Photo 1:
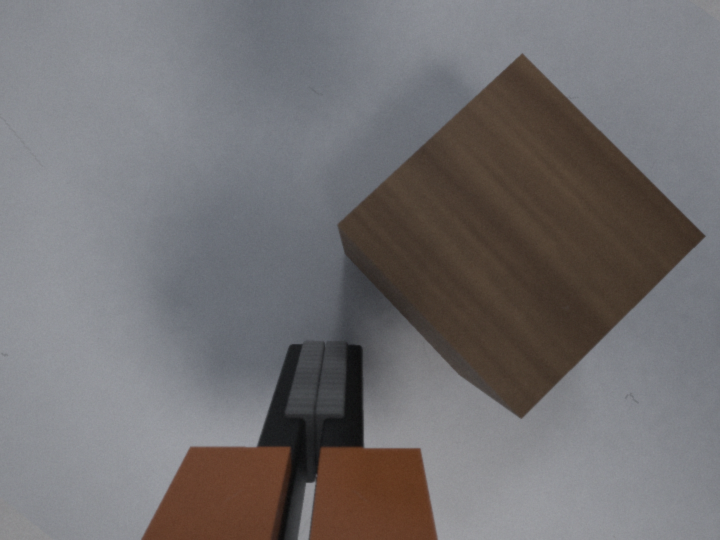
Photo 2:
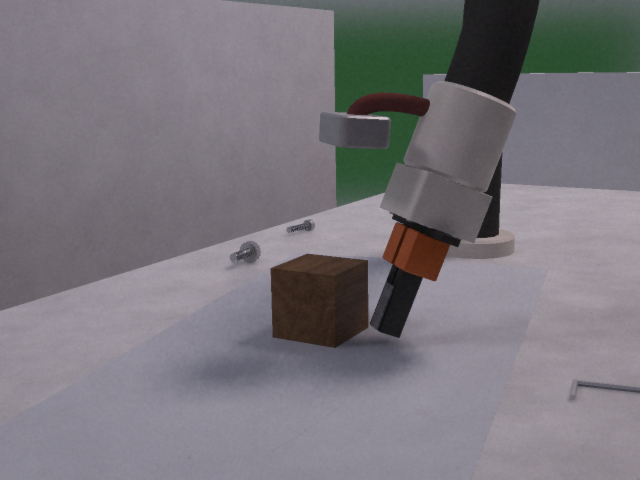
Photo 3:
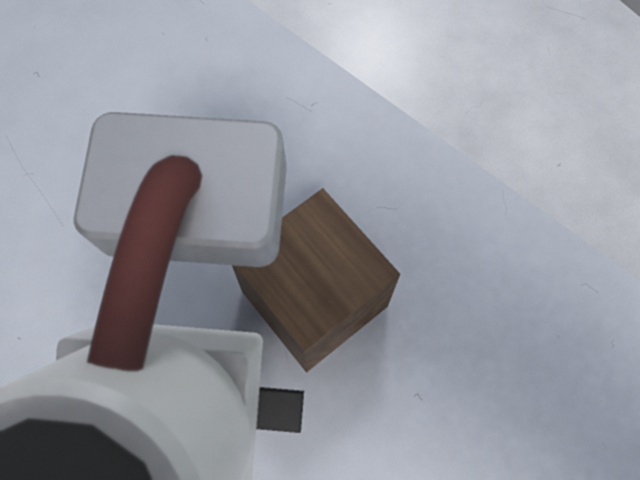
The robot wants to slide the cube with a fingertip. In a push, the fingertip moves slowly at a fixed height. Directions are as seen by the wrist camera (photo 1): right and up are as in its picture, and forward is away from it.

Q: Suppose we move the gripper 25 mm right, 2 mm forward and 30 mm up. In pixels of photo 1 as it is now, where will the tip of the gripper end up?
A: (403, 277)

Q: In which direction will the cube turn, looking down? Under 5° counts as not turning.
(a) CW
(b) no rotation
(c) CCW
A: a

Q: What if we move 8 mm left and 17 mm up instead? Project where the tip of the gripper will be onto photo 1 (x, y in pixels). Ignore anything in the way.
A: (300, 318)
